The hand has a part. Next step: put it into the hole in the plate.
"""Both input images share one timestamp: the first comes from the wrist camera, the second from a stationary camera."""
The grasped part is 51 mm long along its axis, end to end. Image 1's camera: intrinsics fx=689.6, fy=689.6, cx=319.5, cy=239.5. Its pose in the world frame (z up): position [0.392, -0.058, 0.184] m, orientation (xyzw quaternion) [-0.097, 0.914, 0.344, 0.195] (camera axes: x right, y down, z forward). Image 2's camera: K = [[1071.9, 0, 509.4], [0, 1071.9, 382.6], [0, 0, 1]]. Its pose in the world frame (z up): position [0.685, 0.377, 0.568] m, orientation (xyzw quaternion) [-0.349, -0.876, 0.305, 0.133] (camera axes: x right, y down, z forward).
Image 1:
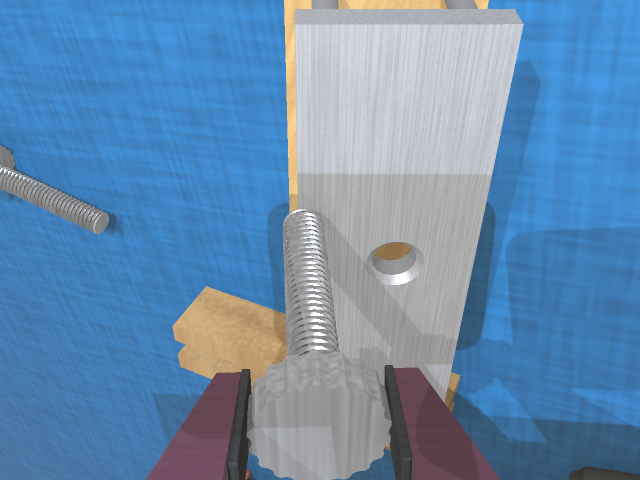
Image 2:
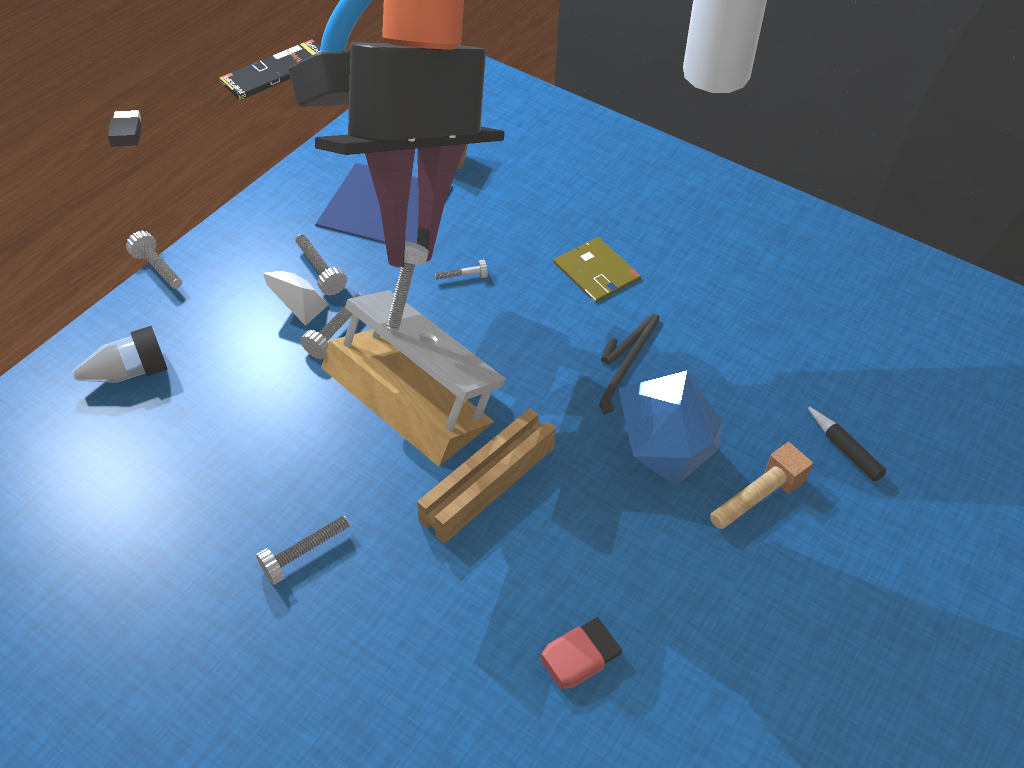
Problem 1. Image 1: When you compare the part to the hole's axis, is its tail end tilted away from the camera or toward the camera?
toward
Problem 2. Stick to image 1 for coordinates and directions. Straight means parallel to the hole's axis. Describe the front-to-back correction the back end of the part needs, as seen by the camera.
Leaning away from the camera
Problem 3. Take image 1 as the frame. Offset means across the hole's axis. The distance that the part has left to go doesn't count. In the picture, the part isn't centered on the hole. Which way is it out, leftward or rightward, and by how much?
Leftward, 17.6 mm
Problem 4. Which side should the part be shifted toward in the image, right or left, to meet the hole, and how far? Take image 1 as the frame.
Right, 17.6 mm
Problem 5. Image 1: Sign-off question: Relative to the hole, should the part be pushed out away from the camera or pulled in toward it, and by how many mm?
Out away from the camera, 15.5 mm
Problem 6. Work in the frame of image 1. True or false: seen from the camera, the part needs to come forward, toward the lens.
False
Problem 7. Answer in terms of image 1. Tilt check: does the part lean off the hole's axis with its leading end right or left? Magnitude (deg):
left, 3 degrees
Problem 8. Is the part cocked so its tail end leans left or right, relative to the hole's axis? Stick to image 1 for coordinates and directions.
right
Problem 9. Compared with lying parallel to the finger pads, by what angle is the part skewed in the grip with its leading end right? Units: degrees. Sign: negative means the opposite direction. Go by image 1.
-2
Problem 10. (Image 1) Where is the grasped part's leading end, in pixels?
(303, 224)
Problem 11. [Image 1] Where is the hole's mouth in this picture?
(394, 264)
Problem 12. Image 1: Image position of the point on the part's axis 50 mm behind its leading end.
(319, 429)
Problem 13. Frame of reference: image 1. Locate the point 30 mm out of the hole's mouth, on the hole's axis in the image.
(412, 379)
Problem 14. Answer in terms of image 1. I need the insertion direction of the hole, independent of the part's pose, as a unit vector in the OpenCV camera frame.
[-0.02, -0.65, 0.76]
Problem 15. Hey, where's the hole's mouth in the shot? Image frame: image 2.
(428, 338)
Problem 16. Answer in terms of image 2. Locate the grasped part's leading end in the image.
(392, 327)
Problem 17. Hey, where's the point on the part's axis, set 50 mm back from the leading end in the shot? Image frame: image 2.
(412, 249)
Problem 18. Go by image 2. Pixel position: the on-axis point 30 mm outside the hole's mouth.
(443, 296)
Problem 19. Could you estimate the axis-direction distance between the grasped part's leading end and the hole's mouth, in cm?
0.32 cm
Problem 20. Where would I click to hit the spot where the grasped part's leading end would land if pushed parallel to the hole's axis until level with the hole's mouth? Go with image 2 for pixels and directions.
(391, 332)
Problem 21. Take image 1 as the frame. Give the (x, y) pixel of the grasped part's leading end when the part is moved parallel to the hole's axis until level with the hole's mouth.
(303, 214)
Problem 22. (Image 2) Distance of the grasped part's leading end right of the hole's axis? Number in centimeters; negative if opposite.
-2.22
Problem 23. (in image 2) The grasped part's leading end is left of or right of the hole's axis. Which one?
left
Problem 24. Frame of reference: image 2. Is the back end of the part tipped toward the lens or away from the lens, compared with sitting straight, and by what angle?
Away from the lens, 6°
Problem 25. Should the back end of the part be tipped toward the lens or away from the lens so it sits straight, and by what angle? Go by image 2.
Toward the lens, 6°
